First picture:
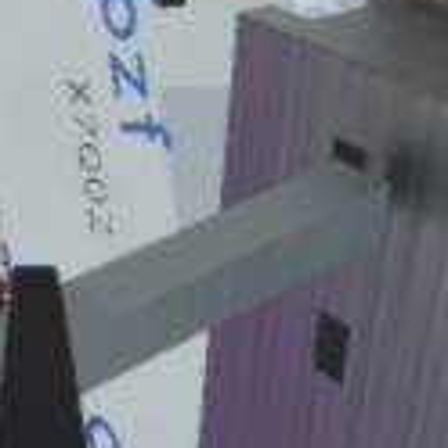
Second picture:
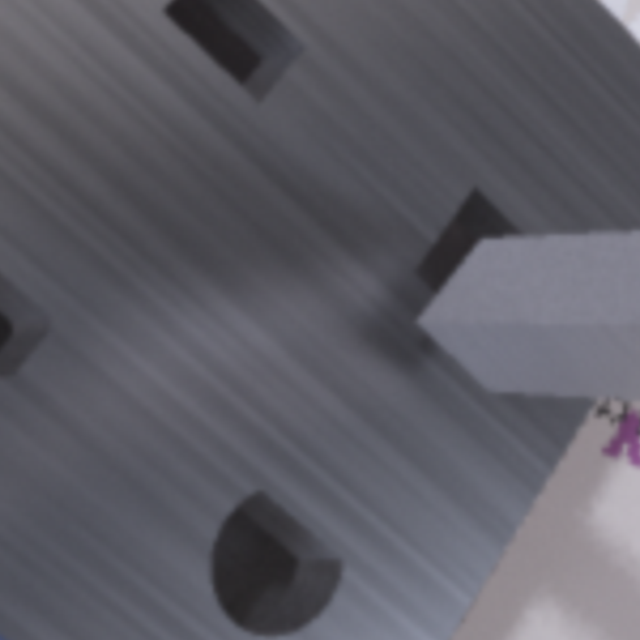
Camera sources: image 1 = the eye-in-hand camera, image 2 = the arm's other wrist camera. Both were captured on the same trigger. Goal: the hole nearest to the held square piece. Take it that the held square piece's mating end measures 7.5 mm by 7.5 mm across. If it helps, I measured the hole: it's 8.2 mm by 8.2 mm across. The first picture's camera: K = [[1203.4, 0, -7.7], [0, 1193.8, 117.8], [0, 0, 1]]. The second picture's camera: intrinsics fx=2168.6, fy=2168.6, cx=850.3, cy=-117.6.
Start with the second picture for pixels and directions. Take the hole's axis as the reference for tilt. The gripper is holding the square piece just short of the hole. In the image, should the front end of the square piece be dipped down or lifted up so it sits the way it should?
down

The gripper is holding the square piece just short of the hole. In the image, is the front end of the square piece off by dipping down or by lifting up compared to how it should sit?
up

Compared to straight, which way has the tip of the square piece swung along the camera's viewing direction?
Away from the camera

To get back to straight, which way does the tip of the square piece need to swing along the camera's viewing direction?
Toward the camera

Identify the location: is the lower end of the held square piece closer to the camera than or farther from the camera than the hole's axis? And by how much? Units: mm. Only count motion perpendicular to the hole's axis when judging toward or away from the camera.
3 mm closer

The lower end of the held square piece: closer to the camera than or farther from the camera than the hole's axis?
closer

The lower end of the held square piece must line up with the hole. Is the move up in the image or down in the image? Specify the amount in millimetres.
4 mm up

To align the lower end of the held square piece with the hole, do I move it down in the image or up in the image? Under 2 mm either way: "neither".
up

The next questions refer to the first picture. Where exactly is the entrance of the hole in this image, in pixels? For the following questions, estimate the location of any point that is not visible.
(355, 177)

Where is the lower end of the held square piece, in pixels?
(358, 199)

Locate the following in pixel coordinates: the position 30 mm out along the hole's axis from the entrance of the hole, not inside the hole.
(164, 243)

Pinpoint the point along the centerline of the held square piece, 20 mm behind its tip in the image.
(243, 255)

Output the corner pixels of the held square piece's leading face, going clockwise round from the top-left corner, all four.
(336, 159), (390, 183), (380, 239), (328, 213)

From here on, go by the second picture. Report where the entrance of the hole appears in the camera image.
(482, 264)

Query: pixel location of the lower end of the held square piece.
(485, 314)

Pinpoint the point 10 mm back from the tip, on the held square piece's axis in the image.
(555, 315)

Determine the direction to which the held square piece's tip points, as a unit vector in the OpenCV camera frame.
[-0.60, 0.15, 0.78]

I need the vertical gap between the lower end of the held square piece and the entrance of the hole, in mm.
5

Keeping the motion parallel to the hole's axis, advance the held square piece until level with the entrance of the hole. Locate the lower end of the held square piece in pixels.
(451, 318)

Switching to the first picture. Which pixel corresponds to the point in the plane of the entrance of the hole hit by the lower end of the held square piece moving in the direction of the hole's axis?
(385, 189)

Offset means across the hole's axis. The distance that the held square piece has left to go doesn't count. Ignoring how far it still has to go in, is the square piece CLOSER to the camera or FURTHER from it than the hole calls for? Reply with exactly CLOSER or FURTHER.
CLOSER

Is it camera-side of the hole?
Yes.

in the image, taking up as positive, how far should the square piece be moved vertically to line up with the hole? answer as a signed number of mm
+3 mm

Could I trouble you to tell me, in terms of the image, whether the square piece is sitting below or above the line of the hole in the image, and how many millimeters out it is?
Below, 3 mm
